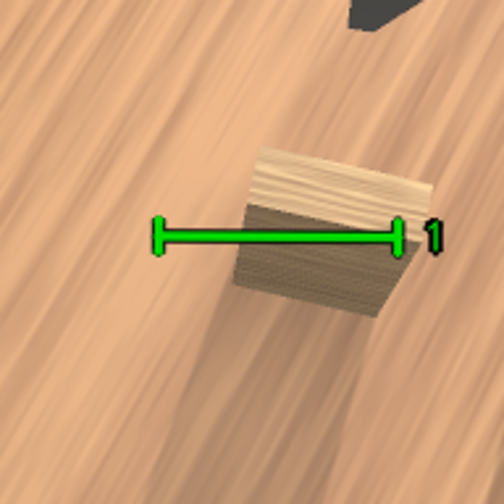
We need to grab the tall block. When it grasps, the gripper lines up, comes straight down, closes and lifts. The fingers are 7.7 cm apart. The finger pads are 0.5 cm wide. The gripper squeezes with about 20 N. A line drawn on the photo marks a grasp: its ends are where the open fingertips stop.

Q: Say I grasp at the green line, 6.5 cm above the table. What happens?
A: A finger hits the tall block on the way in.
